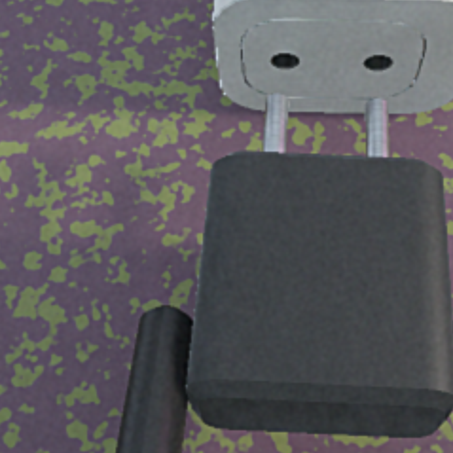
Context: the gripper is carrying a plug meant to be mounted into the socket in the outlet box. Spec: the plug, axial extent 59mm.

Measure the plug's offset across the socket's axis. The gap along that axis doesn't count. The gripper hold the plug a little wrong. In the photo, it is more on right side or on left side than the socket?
Left side

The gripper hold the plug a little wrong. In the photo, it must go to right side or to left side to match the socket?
Right side

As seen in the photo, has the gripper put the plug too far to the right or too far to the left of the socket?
It has put it too far to the left.

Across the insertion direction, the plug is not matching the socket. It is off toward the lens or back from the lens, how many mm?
Toward the lens, 5.0 mm.

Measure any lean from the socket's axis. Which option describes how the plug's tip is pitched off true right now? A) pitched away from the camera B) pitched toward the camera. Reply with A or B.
A
